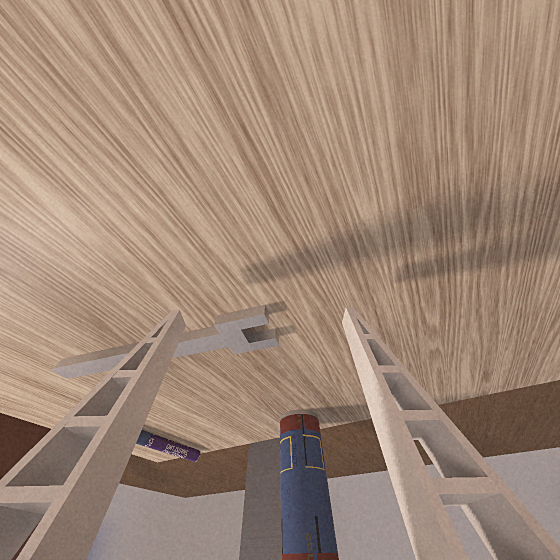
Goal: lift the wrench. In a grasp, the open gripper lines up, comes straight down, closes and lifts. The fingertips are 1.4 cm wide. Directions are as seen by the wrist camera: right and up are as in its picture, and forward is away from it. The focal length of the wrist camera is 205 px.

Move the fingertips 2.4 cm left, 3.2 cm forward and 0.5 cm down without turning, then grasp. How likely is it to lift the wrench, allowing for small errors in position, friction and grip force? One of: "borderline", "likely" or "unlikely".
likely

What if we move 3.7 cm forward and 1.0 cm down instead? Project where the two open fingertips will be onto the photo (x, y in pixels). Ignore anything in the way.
(204, 322) and (329, 320)

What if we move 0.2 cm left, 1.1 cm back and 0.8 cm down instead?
(170, 334) and (346, 331)

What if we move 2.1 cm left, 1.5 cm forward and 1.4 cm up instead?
(162, 293) and (306, 291)

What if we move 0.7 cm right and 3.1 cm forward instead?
(210, 310) and (340, 308)
